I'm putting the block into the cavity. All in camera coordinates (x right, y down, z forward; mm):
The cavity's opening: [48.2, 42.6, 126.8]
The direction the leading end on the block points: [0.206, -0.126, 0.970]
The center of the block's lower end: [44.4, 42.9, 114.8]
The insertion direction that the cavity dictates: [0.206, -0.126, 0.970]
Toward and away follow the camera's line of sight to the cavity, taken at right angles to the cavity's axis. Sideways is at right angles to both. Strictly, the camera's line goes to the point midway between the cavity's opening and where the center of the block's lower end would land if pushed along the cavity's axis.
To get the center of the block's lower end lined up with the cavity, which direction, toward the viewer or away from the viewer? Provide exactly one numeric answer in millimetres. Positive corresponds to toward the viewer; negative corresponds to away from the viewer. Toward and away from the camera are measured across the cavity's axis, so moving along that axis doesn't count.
-1.6
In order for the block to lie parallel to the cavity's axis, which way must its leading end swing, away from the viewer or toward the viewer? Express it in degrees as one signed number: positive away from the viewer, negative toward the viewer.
0
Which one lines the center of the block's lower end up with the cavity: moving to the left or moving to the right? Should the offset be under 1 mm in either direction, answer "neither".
neither
